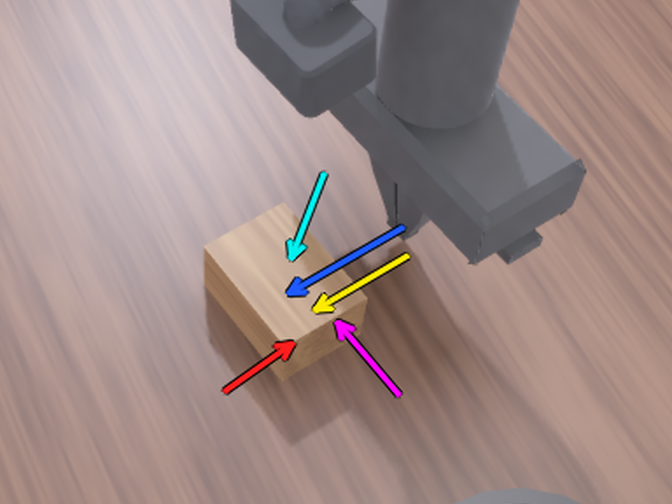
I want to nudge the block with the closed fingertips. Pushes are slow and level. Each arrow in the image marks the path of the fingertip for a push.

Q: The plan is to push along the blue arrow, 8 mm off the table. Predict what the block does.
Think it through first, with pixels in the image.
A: The push goes from (402, 227) to (289, 293).
In the image, it goes mostly left.
The center of mass is at (282, 290). Projected to the push's height, it's at (282, 298).
The push's line passes through the center of mass.
Pushing left, through the center of mass, slides it with almost no turn.
Answer: It slides along with almost no turn.
